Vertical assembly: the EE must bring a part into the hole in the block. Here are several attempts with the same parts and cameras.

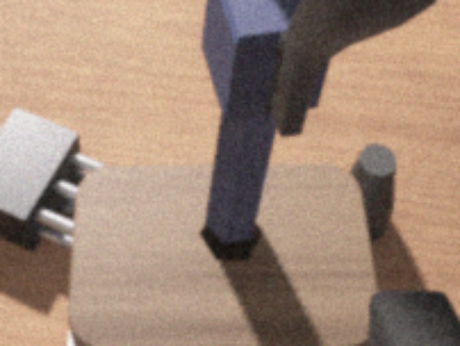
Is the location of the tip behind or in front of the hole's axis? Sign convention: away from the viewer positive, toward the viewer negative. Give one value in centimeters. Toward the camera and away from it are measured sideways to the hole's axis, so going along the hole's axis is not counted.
0.2
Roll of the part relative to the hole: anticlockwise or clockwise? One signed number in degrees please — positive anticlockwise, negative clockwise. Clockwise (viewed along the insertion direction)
11.8
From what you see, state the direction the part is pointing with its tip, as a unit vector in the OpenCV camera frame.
[-0.05, 0.71, 0.70]

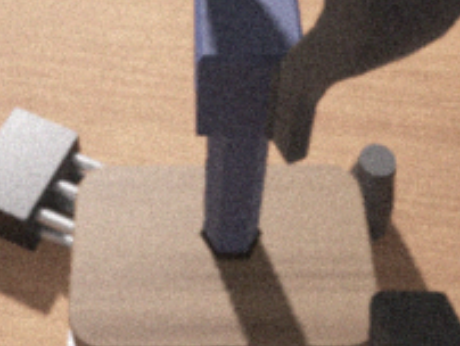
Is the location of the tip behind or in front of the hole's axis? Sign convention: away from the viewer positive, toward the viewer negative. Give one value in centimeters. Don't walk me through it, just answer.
0.0
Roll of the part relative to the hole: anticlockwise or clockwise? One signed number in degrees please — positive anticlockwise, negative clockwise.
0.0
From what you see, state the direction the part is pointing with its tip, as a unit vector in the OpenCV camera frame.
[0.01, 0.69, 0.72]

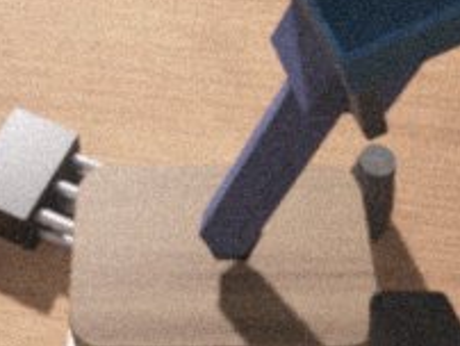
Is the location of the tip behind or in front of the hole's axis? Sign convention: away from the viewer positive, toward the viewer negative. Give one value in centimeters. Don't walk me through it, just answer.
-0.5
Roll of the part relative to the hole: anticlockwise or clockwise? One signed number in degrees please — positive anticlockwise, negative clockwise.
15.7
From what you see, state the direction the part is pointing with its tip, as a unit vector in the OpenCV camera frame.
[-0.32, 0.74, 0.59]

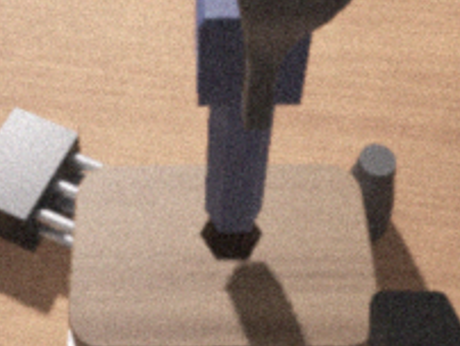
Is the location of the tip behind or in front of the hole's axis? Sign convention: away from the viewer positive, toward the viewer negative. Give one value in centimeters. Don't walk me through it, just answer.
0.0
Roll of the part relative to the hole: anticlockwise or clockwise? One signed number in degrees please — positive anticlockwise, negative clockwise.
0.0
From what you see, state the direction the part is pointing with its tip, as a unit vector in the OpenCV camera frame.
[0.01, 0.69, 0.72]

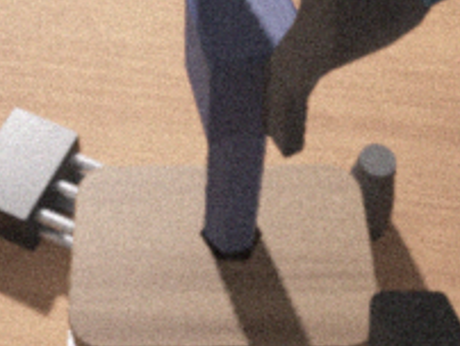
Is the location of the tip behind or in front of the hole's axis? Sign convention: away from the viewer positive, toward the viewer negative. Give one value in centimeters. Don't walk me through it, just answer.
0.1
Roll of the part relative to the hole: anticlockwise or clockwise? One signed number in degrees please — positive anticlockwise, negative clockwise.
12.4
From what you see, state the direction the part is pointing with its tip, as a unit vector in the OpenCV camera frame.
[0.01, 0.69, 0.72]

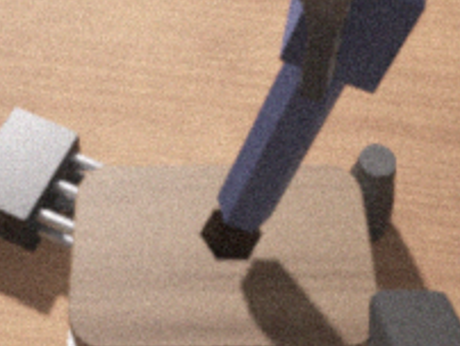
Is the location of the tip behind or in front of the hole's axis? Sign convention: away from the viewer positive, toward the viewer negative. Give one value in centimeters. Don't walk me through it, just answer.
0.0
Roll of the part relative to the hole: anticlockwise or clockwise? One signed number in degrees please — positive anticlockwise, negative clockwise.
-14.8
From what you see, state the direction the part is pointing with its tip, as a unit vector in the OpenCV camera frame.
[-0.25, 0.74, 0.62]

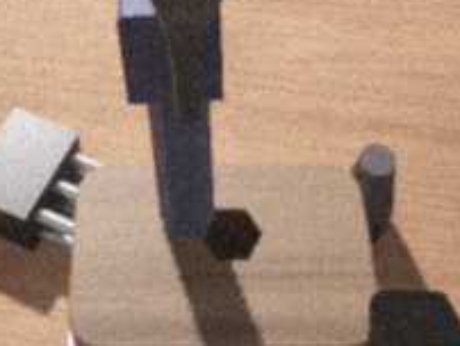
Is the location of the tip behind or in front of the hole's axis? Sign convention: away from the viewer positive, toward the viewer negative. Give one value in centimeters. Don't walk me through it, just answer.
0.2
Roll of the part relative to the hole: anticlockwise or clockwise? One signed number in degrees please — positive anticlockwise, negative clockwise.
0.0
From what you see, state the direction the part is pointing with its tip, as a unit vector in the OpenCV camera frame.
[0.06, 0.74, 0.67]
